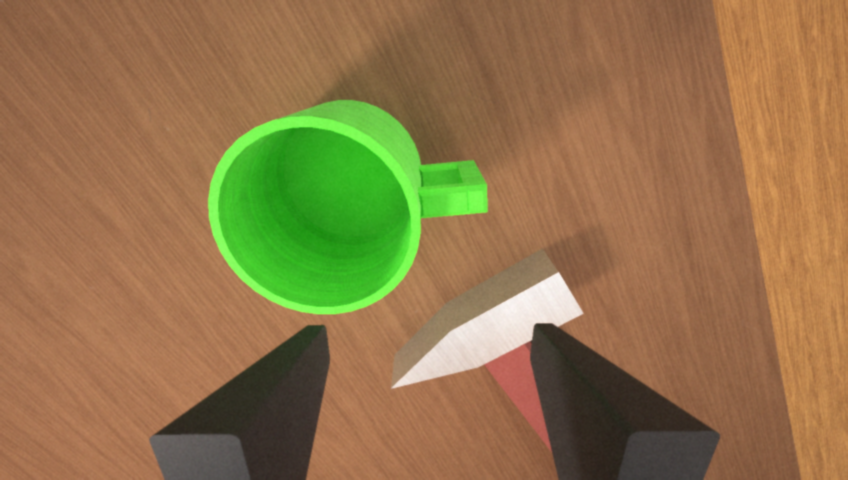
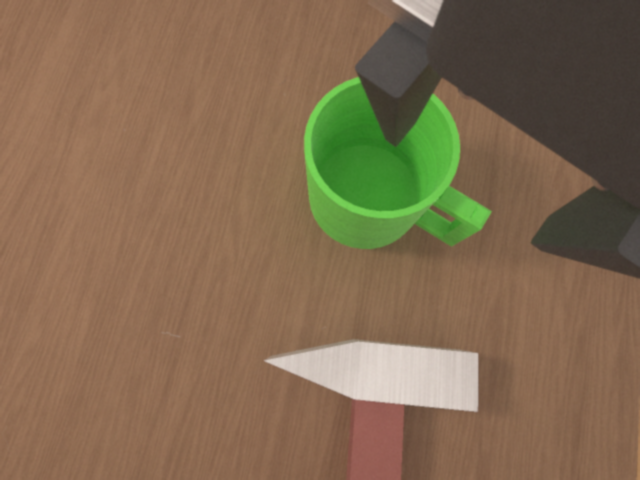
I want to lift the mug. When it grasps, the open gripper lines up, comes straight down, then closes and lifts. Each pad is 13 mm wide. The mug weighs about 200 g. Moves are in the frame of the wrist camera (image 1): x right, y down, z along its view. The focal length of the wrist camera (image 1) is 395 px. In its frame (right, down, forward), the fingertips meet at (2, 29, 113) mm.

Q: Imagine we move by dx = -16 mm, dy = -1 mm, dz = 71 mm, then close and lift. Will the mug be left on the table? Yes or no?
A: Yes

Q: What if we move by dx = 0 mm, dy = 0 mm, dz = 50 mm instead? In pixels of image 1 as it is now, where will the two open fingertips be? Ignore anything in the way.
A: (357, 311) and (498, 310)

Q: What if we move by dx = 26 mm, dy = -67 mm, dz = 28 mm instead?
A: (420, 134) and (582, 133)
